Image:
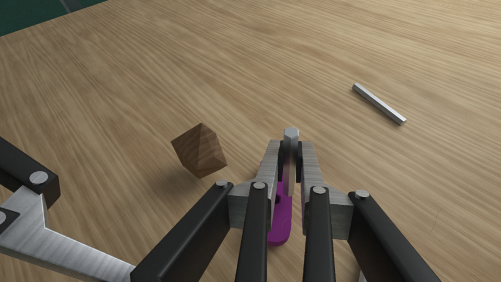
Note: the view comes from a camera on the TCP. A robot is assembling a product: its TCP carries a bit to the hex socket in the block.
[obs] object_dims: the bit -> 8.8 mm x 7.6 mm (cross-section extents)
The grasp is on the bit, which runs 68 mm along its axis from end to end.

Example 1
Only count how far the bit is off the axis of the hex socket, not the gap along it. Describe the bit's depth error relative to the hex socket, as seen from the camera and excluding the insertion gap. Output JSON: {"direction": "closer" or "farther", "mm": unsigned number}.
{"direction": "farther", "mm": 3.4}
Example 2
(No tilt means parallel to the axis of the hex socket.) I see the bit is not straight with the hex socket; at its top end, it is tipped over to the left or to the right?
It is tipped to the left.
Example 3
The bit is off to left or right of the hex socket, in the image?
Right
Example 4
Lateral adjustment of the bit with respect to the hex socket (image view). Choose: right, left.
Left
